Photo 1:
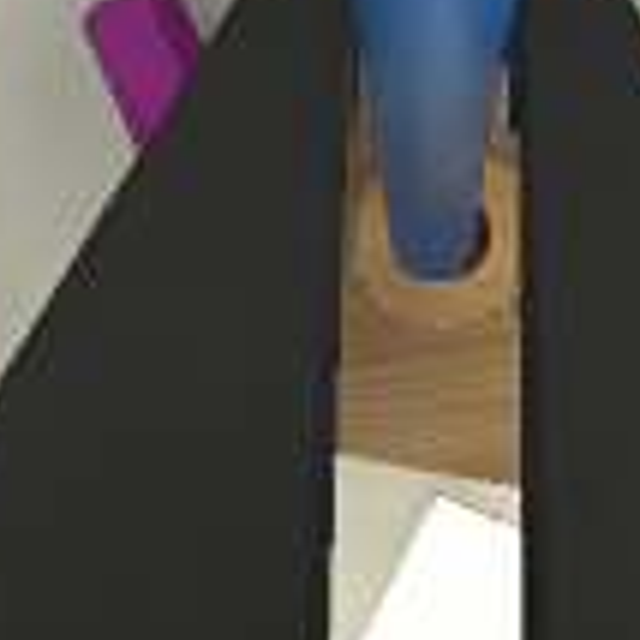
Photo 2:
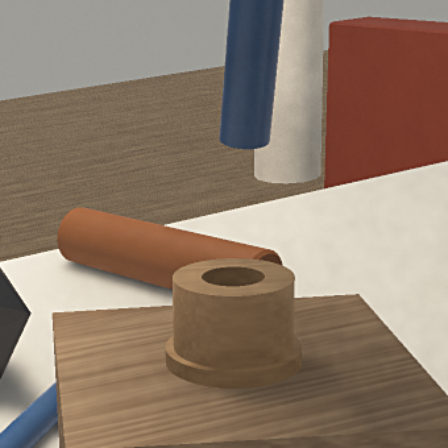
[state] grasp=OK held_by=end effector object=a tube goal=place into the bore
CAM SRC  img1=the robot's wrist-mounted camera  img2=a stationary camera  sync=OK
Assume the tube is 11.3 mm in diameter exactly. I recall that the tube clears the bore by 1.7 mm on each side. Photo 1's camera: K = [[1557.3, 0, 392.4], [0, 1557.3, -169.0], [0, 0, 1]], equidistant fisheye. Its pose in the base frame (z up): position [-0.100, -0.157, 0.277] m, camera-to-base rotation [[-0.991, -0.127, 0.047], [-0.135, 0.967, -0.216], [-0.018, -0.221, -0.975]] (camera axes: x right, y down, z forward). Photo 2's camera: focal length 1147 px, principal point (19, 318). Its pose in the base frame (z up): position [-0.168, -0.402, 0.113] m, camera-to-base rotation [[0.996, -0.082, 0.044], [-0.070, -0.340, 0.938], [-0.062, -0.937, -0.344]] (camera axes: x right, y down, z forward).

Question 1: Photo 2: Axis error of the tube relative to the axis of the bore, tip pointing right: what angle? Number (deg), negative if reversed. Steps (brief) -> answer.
Tip at (244, 139)
20 mm back along its center line: (252, 53)
If it were straight, that would be at (244, 49)
The difference has a component of 7.1 px right
At about 4.67 px/mm, that's 7.1 / 4.67 = 1.5 mm
Its rear end leans asin(1.5 / 20) = 4° that way, so its tip points left
Answer: -4
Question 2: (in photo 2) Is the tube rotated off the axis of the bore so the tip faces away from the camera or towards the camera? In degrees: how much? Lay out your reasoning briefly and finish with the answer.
If it were straight, the tube would be seen about 78° from end-on
It's seen about 68° from end-on
Its rear end leans 78 - 68 = 10° towards the camera, so its tip points away from the camera
Answer: 10° away
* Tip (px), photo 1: (431, 242)
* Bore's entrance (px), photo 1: (446, 235)
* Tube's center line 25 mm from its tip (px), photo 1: (431, 212)
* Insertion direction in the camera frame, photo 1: [0.02, 0.22, 0.98]
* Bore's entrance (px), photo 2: (233, 276)
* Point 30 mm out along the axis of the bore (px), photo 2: (233, 150)
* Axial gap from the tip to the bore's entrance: 32.3 mm
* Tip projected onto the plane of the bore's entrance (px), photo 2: (243, 275)
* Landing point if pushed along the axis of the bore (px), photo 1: (429, 234)
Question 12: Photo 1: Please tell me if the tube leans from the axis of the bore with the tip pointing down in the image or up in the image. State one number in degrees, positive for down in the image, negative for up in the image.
+11
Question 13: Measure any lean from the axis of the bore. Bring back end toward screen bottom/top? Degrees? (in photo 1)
Toward screen bottom, 11°
